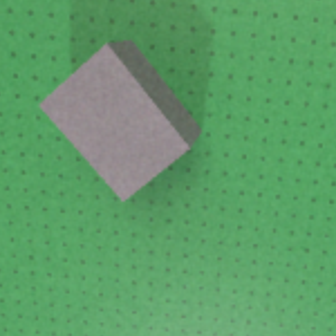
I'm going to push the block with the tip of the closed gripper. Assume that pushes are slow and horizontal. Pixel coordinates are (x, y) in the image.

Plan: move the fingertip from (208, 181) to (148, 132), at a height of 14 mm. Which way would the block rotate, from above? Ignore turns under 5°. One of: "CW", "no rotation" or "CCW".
no rotation
